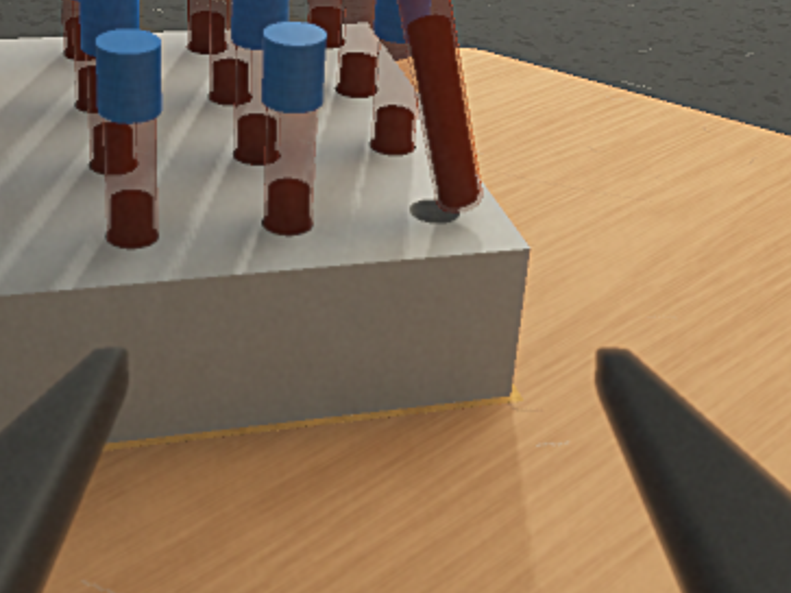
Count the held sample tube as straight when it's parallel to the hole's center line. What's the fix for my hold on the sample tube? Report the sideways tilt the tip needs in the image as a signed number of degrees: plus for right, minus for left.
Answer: -13°
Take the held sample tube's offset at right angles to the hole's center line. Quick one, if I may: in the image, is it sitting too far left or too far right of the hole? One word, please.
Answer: right
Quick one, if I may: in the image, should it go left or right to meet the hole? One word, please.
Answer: left
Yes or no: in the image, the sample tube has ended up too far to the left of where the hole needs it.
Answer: No
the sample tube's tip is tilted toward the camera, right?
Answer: no
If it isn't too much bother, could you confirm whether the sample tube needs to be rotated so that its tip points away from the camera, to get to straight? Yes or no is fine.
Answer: No
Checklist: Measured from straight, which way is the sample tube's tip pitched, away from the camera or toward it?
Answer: The tip is pitched 6° away from the camera.
